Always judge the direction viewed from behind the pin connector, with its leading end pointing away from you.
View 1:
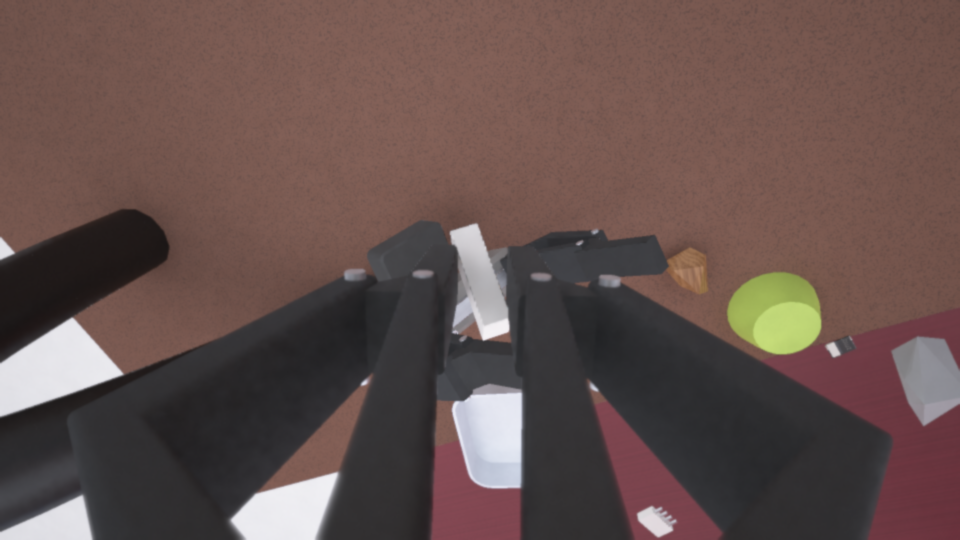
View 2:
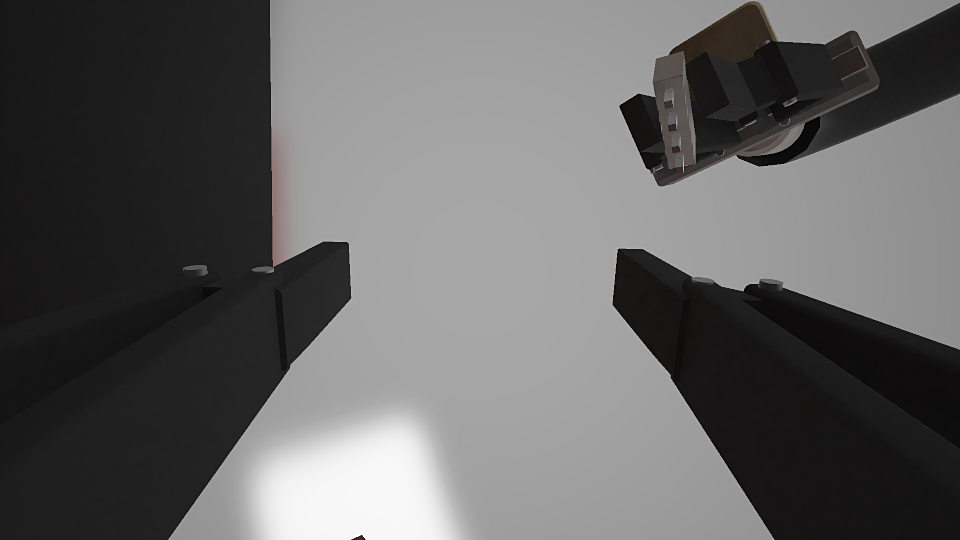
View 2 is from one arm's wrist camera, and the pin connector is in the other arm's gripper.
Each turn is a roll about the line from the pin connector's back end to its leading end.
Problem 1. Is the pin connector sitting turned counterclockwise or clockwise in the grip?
counterclockwise
